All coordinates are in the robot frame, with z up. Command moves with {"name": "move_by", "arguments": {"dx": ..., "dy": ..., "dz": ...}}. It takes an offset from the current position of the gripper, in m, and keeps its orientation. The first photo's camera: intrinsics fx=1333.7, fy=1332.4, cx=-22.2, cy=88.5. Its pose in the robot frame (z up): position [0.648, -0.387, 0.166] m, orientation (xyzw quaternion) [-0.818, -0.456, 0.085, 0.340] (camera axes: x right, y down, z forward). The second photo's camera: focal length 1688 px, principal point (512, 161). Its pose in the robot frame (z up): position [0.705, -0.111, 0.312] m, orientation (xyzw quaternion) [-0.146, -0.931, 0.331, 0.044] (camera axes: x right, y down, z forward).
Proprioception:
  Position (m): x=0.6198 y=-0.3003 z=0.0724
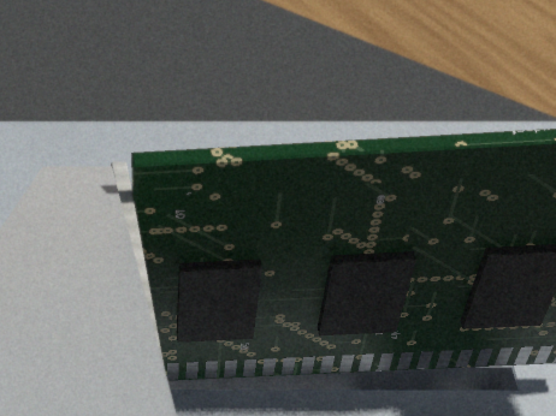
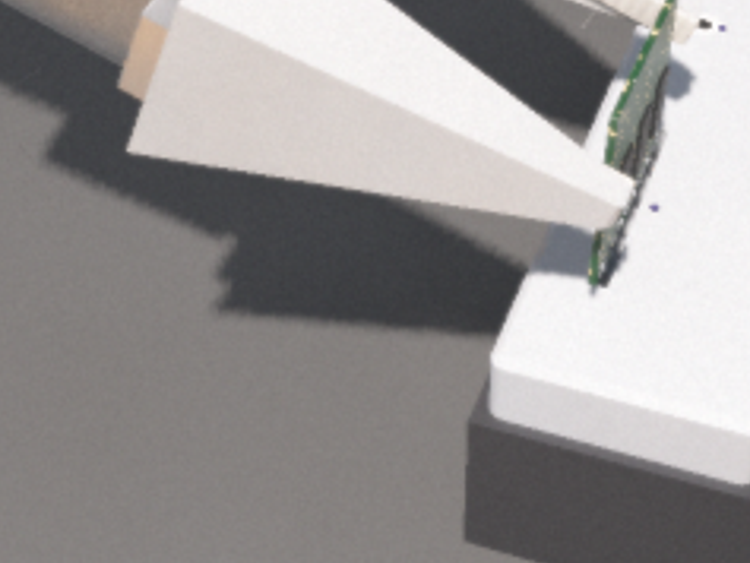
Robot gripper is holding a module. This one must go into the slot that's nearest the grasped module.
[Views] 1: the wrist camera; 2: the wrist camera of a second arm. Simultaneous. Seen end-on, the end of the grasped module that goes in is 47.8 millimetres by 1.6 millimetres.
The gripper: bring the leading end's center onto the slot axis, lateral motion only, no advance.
{"name": "move_by", "arguments": {"dx": -0.0043, "dy": -0.0053, "dz": -0.0012}}
